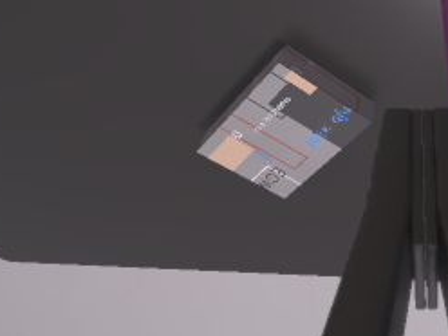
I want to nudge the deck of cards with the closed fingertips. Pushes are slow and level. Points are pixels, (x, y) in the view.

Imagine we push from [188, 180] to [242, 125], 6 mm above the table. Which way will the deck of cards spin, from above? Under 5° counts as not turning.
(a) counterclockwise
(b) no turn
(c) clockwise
c
